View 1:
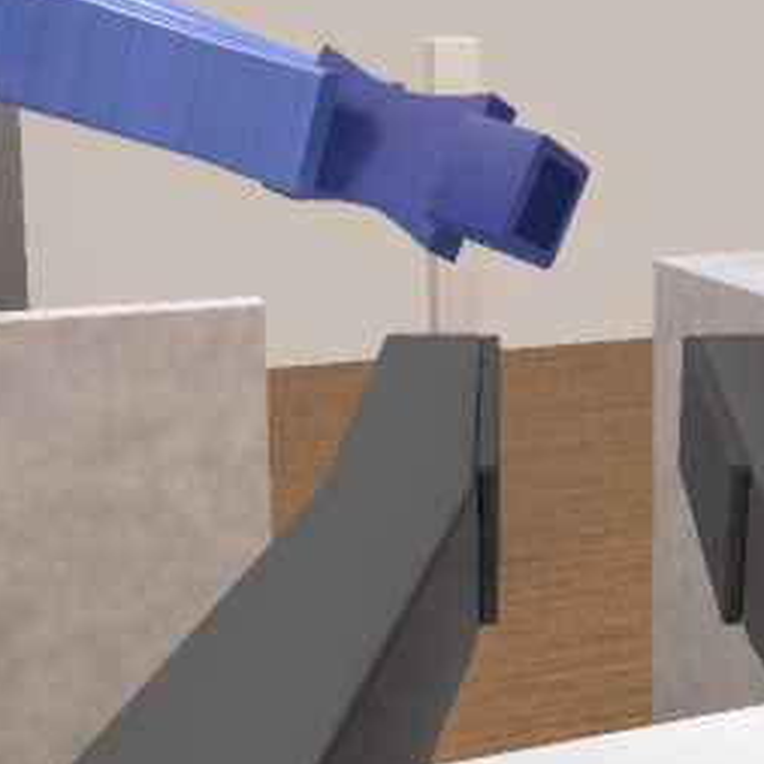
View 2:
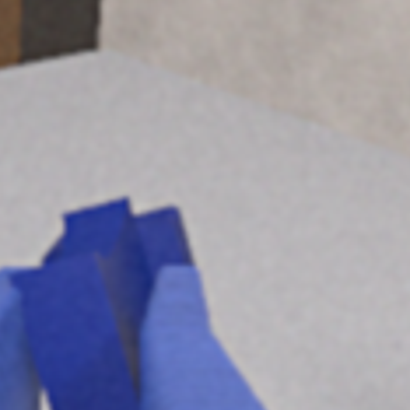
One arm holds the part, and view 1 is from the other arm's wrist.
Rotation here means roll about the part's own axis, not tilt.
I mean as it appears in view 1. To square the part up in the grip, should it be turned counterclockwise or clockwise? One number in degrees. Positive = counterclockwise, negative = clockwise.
15
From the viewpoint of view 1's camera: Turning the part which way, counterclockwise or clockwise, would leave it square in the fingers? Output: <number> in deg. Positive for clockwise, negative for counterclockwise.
-15
